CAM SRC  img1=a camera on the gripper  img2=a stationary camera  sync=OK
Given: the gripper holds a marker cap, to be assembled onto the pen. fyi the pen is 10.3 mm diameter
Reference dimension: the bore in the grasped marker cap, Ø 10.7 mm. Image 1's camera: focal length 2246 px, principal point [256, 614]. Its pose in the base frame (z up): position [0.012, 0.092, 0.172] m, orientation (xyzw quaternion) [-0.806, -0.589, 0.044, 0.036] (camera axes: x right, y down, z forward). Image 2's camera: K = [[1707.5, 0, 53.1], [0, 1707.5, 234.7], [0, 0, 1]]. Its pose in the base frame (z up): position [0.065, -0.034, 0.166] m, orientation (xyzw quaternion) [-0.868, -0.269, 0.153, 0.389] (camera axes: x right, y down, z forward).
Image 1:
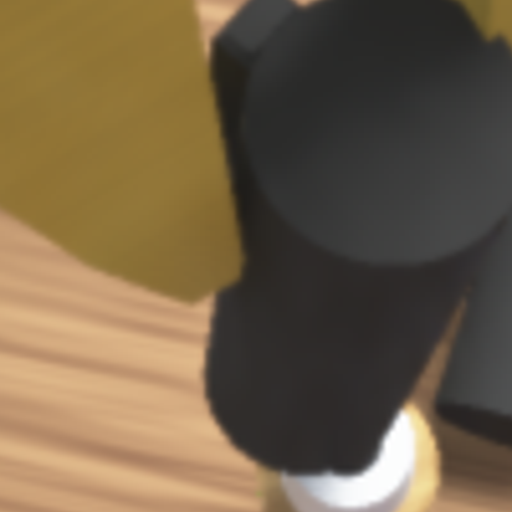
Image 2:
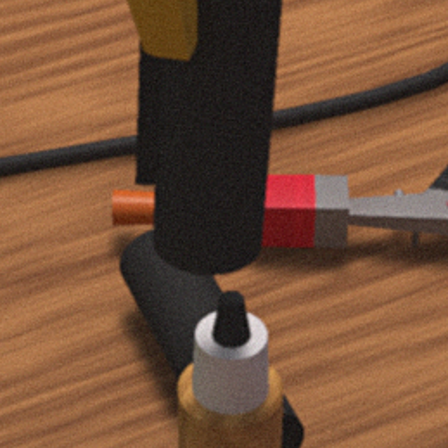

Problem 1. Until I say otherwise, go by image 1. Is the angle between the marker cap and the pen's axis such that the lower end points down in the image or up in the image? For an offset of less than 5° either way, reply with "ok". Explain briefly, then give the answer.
Lower end at [305, 377]
30 mm back along its center line: [353, 234]
If it were straight, that would be at [300, 253]
The difference has a component of 20.2 px up in the image
At about 18.68 px/mm, that's 20.2 / 18.68 = 1.1 mm
Its tail end leans asin(1.1 / 30) = 2° that way, so its lower end points down in the image
Answer: ok
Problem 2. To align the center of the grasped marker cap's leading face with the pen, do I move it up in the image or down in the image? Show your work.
Lower end at [305, 377], pen at [349, 426]
Gap along the axis ≈ 10.0 mm
Pushed straight on, it lands at [306, 408]
Its miss has a component of 18.6 px up in the image
Scale that way ≈ 14.1 px/mm
Offset = 18.6 / 14.1 = 1.3 mm
Answer: down
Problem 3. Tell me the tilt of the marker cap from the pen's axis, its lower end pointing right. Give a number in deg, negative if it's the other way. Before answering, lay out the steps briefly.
Lower end at [305, 377]
30 mm back along its center line: [353, 234]
If it were straight, that would be at [300, 253]
The difference has a component of 52.4 px right
At about 19.15 px/mm, that's 52.4 / 19.15 = 2.7 mm
Its tail end leans asin(2.7 / 30) = 5° that way, so its lower end points left
Answer: -5
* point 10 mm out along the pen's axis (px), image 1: [351, 396]
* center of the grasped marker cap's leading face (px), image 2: [207, 244]
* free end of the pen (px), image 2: [231, 298]
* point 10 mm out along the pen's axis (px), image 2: [232, 238]
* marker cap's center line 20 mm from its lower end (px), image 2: [215, 104]
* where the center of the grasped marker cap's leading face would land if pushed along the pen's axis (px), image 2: [206, 303]
